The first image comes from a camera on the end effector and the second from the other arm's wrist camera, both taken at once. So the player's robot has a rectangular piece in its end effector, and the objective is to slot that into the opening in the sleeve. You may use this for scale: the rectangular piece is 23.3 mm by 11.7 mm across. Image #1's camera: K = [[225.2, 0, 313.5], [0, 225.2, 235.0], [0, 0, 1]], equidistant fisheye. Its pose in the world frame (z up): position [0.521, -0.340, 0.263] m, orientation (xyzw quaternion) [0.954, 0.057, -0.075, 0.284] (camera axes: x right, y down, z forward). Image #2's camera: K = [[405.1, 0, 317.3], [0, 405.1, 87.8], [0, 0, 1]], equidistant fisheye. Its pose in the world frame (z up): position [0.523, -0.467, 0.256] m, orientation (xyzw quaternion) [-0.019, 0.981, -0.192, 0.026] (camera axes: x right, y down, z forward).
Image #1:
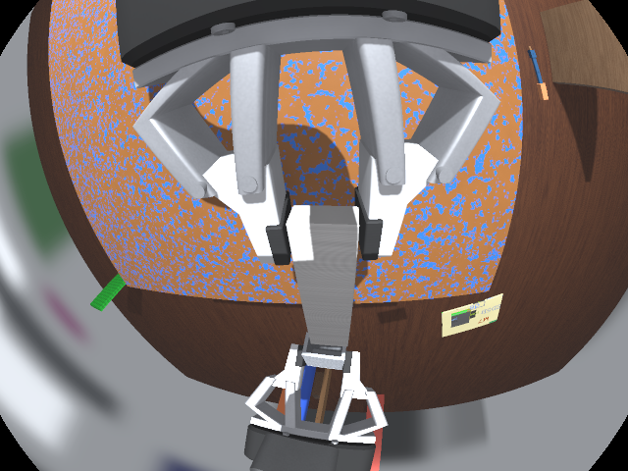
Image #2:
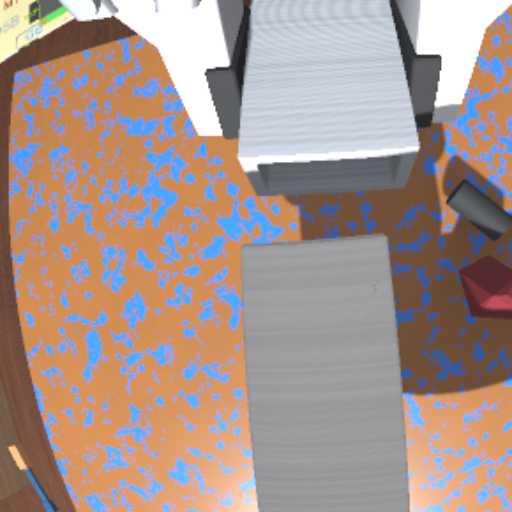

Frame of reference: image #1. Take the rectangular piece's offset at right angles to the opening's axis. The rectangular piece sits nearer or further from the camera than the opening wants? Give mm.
Further, 2 mm.

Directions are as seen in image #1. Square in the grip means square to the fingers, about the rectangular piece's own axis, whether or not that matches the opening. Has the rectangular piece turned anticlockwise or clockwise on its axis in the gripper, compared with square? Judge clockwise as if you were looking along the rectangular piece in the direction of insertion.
clockwise

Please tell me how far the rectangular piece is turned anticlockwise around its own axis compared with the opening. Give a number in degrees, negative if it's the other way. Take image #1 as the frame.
+2

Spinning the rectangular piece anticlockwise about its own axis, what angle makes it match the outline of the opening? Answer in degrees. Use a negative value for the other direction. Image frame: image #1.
-2

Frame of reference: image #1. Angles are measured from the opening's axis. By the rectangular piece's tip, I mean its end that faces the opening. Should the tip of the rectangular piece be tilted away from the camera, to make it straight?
Yes

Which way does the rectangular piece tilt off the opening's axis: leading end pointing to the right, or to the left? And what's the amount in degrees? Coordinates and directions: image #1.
0°
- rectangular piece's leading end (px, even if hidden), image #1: (330, 337)
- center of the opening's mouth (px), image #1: (324, 346)
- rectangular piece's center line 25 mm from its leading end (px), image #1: (329, 319)
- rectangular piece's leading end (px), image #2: (315, 244)
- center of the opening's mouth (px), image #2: (330, 175)
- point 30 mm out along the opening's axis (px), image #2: (339, 352)
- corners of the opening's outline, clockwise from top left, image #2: (255, 163), (402, 154), (394, 183), (267, 191)
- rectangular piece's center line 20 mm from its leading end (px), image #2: (323, 359)
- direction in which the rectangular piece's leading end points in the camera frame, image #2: [-0.07, -0.87, 0.50]
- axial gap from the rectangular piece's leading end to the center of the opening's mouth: 11 mm
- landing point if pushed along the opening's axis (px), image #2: (313, 183)
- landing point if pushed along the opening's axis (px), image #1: (330, 342)

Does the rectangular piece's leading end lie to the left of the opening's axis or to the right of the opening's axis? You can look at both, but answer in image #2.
left

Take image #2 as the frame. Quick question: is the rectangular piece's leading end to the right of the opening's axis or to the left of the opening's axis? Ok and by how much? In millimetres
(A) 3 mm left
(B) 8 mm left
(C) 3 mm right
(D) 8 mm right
A
